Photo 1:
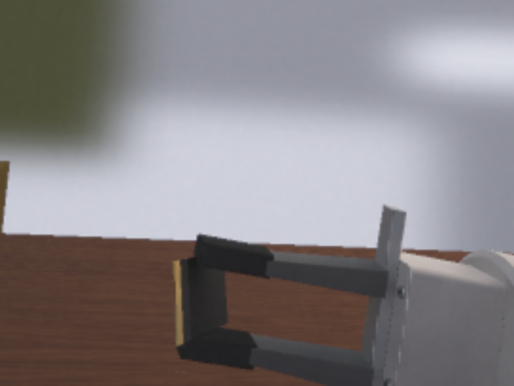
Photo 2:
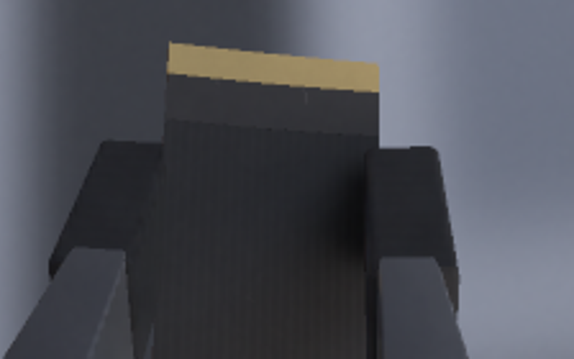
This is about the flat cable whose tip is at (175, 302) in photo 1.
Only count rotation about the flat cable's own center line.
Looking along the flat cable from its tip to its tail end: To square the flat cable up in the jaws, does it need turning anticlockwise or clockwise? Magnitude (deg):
17° clockwise
